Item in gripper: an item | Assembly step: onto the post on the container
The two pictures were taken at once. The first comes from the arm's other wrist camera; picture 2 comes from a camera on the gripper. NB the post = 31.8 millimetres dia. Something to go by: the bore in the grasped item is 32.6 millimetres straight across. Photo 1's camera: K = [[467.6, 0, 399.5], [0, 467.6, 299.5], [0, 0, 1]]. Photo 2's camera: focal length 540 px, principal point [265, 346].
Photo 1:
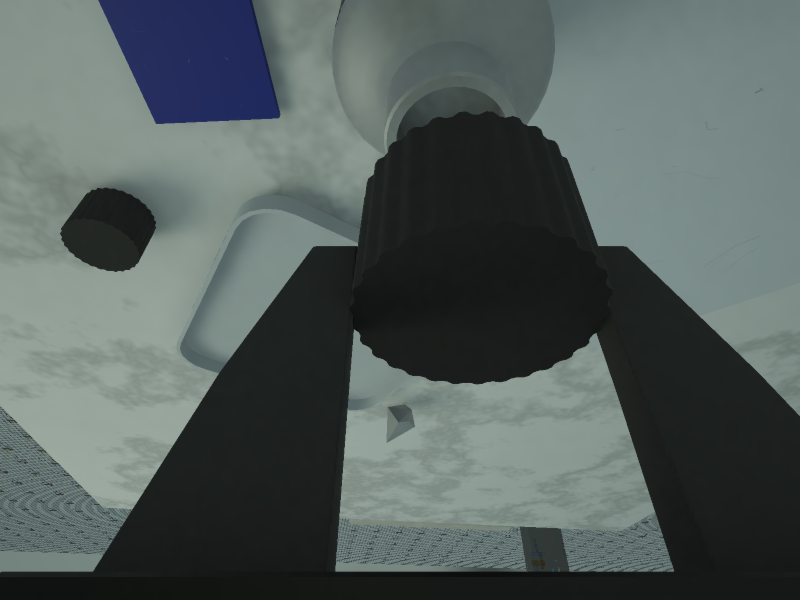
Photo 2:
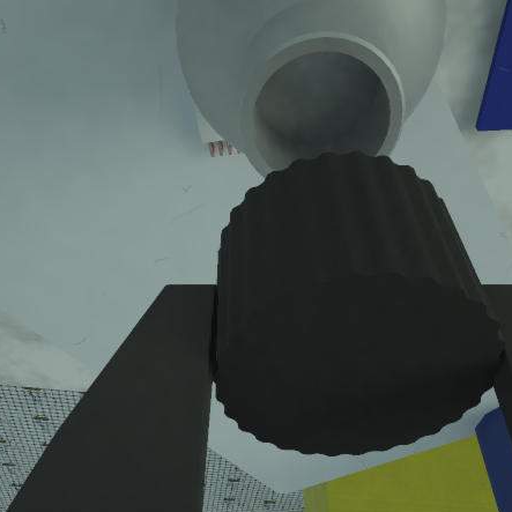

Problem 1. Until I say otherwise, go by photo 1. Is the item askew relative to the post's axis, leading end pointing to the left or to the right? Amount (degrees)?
2° right

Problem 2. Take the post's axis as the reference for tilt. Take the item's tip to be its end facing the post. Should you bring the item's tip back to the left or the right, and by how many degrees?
The left, 2°

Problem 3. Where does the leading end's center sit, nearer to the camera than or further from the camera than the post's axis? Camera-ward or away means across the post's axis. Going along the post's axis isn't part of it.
nearer

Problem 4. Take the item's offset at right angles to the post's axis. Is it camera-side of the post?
Yes.

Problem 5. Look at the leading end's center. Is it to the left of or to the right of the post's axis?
right

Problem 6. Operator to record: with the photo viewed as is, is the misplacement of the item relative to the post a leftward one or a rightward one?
Rightward
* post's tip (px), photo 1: [452, 142]
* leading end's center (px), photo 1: [466, 208]
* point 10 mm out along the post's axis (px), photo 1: [455, 167]
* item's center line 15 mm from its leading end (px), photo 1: [472, 269]
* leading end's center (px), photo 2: [333, 258]
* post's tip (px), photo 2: [320, 124]
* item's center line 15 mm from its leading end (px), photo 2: [345, 326]
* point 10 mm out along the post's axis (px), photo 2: [324, 151]
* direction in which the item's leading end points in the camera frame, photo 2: [-0.03, -0.74, 0.67]
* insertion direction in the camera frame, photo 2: [0.00, -0.75, 0.66]
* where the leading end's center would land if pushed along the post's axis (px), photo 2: [319, 153]
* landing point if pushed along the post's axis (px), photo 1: [453, 118]
